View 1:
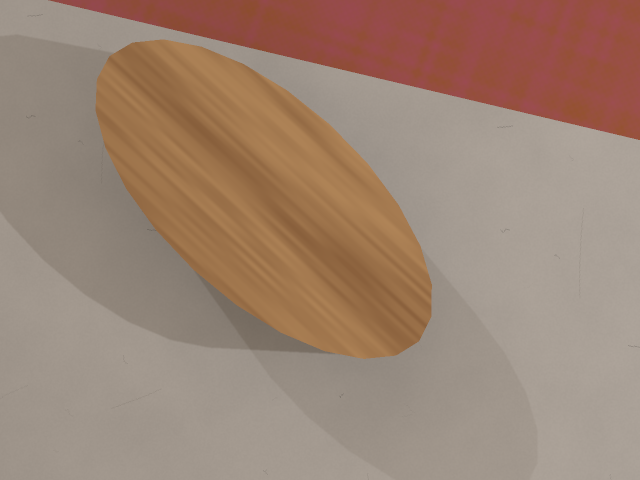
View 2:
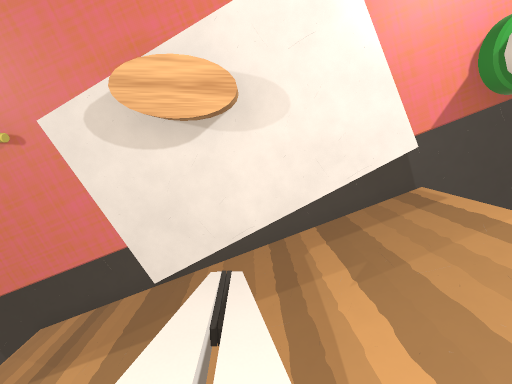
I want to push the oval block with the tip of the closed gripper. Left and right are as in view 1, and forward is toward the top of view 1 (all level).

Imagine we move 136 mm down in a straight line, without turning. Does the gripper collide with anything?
No
